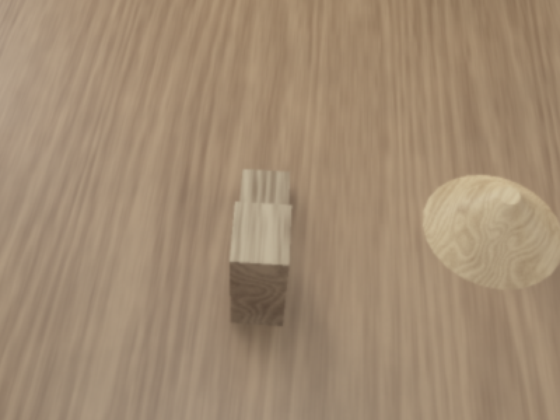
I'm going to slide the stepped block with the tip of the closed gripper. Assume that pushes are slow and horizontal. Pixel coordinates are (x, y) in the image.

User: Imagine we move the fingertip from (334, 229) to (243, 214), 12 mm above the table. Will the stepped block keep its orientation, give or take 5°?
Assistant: No
